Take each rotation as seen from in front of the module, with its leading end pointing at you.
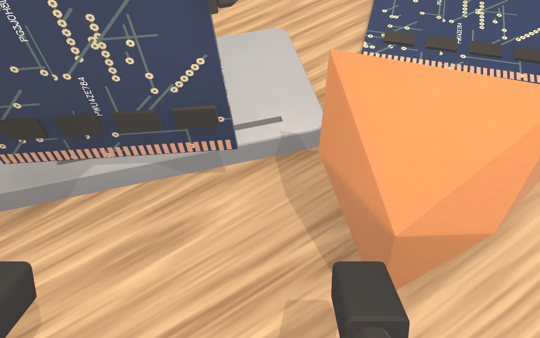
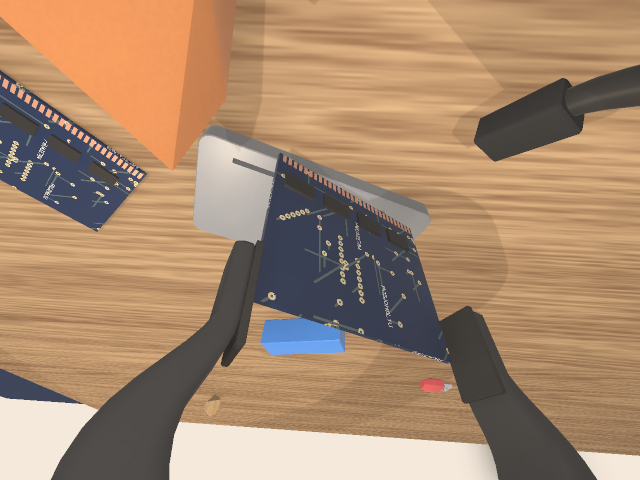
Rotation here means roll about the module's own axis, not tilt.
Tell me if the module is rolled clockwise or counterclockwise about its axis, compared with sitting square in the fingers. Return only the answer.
counterclockwise
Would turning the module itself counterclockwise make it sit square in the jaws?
no
